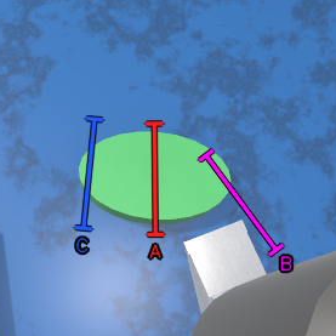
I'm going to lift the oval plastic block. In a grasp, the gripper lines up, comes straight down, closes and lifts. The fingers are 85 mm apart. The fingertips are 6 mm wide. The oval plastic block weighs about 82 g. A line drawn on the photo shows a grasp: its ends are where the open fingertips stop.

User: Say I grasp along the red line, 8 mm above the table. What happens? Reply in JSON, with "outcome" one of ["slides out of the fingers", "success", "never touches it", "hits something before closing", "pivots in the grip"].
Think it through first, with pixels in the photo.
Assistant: Open fingertips: (155, 234) and (154, 123)
Way in: clear.
The fingers overlap it by 9 mm from their tips.
Width at the pads: 64 mm
Once gripped, the pads press on it head-on.
Weight: about 82 g
Center of mass: (153, 178), 2 mm horizontally from the middle of where it's gripped
The pads can hold that.
Answer: {"outcome": "success"}
